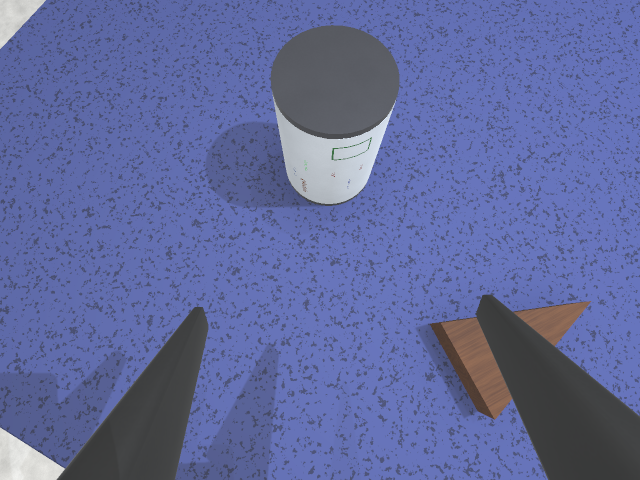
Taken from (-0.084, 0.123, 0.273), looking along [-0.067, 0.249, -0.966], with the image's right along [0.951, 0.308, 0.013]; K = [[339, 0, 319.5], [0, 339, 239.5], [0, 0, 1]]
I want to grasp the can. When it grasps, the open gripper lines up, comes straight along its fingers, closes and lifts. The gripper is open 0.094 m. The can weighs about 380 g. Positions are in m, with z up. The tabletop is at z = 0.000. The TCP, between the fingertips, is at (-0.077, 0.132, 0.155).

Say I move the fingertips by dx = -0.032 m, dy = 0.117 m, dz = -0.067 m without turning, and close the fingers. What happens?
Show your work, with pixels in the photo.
Open fingertips: (265, 121) and (415, 116)
Their height above the table: 0.088 m
Way in: clear.
The fingers overlap it by 0.033 m from their tips.
Width at the pads: 0.070 m
Once gripped, the pads press on it about 15° from head-on.
Weight: about 380 g
Center of mass: (331, 131)
The pads can hold that.
Answer: It's held firmly, and lifts cleanly.

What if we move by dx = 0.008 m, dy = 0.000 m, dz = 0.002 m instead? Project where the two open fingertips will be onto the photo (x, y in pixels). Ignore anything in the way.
(227, 324) and (506, 311)

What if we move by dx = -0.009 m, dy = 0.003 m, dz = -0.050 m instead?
(223, 308) and (415, 299)

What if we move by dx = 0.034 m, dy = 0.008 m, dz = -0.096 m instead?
(310, 328) and (462, 321)

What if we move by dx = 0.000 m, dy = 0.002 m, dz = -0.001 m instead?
(208, 312) and (478, 300)

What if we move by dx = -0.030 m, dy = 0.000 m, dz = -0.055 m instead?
(185, 302) and (370, 294)

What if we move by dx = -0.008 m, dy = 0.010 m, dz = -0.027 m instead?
(217, 290) and (435, 281)

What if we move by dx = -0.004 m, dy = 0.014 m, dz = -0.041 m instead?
(237, 287) and (436, 279)

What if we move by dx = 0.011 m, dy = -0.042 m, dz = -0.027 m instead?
(211, 434) and (453, 421)
